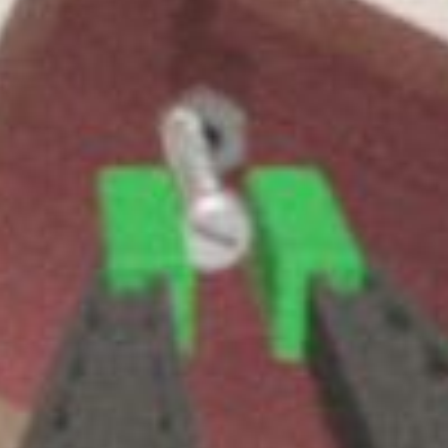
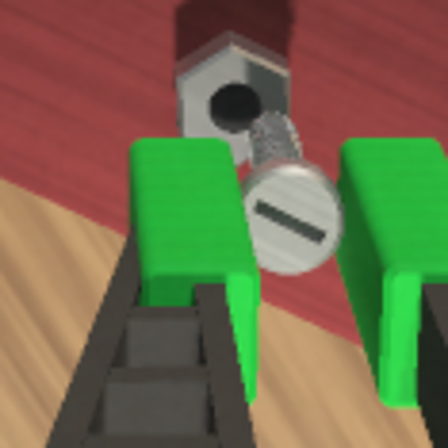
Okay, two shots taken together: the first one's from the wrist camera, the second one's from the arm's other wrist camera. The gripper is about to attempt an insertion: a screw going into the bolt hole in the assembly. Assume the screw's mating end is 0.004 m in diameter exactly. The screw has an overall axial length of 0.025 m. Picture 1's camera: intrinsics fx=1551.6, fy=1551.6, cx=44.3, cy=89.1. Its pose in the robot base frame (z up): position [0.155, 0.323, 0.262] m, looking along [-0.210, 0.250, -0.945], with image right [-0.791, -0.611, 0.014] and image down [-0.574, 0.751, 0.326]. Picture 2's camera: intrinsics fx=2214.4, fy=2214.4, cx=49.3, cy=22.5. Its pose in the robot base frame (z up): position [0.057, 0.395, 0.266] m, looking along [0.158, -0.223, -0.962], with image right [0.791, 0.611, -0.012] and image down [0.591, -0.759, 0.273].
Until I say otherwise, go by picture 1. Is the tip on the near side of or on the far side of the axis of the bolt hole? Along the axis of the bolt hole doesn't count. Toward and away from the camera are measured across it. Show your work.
Picture 1: tip at [180, 127], bolt hole at [204, 141]
Picture 2: tip at [272, 136], bolt hole at [234, 108]
Let g be the gap along the axis, d the offset away from picture 1's camera, and s the offset to the right in picture 1
s ≈ -2.2 mm
In picture 1 it looks -2.3 mm out along the axis: 0.37 g + 0.93 d + 0.02 s = -2.3
In picture 2 it looks 2.8 mm out along the axis: 0.32 g - 0.95 d + 0.06 s = 2.8
Solving: g = 0.9 mm, d = -2.8 mm
So: near side
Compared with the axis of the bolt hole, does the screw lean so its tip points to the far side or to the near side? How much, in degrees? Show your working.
If it were straight, the screw would be seen about 21° from end-on
It's seen about 27° from end-on
Its rear end leans 27 - 21 = 6° to the far side, so its tip points to the near side
So: near side, 6°
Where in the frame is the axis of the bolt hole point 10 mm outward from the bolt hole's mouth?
[215, 174]
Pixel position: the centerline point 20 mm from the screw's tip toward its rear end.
[206, 213]
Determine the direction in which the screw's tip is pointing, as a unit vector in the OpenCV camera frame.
[-0.05, -0.41, 0.91]
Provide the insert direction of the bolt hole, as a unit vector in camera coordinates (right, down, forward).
[-0.01, -0.33, 0.95]
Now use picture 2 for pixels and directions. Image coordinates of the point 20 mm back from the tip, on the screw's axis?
[285, 203]
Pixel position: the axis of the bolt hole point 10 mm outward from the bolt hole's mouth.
[244, 149]
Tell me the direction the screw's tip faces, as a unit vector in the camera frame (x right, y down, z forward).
[0.05, -0.19, 0.98]
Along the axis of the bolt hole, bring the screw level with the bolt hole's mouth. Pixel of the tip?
[271, 132]
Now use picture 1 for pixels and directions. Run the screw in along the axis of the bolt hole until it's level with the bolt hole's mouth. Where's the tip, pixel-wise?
[179, 124]
